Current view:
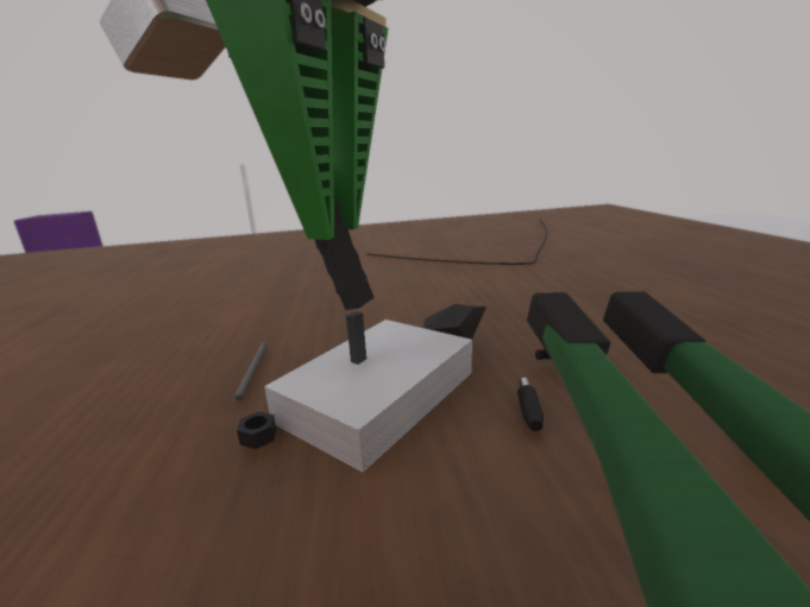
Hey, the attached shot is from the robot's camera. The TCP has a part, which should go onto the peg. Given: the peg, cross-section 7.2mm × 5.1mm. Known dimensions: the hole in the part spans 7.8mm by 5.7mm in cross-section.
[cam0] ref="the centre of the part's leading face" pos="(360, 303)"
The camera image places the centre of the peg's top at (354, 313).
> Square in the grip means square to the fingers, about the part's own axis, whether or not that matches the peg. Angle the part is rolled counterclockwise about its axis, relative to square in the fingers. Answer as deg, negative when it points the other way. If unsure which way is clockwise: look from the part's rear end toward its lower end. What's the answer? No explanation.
-13
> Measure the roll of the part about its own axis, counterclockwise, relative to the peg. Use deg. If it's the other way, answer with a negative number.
0
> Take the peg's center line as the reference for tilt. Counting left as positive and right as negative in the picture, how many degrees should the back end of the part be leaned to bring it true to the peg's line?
-17°
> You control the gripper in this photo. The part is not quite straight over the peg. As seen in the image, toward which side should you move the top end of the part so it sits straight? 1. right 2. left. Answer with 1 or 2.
1
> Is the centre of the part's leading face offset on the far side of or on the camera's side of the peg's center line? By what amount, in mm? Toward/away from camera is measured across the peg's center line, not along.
Camera's side, 4 mm
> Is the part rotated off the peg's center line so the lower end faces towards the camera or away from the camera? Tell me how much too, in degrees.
Towards, 6 degrees
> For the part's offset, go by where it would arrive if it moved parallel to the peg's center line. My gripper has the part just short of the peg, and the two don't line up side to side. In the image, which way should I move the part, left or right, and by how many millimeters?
Left, 3 mm
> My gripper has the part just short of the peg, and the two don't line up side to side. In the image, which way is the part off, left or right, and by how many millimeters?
Right, 3 mm
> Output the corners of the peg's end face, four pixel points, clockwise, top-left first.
(347, 315), (355, 311), (361, 312), (353, 316)
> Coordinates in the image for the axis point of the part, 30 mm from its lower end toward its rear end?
(336, 246)
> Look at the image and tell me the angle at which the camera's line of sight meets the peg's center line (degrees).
69 degrees
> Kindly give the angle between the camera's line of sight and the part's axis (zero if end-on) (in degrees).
76 degrees
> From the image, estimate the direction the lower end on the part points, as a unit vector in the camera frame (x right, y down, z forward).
[0.37, 0.89, 0.26]
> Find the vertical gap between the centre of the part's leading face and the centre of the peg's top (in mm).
7 mm
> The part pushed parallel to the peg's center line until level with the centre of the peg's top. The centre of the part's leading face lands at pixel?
(361, 316)
